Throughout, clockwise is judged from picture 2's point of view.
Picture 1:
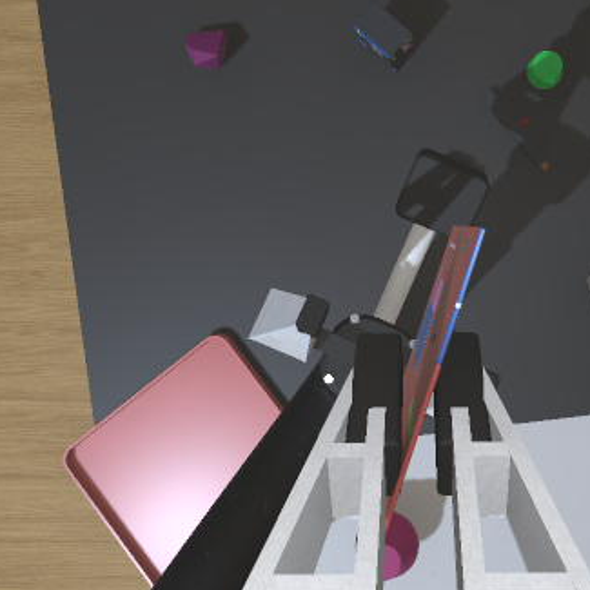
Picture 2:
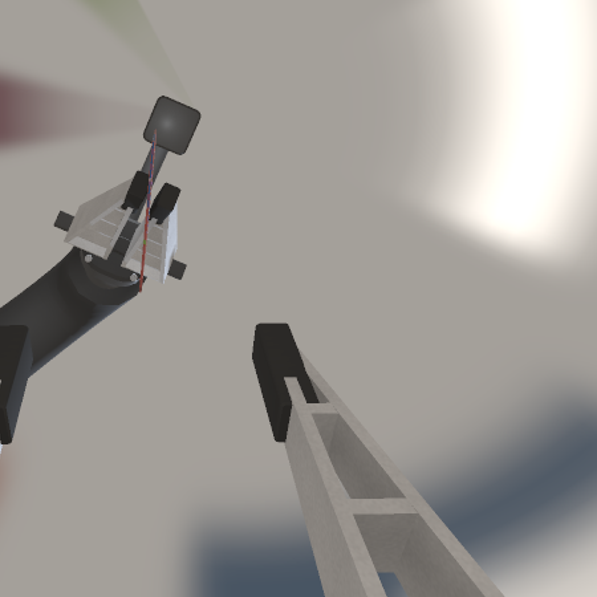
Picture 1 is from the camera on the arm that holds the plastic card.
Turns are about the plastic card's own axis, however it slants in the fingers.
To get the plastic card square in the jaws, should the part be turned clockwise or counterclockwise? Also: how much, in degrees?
19° clockwise
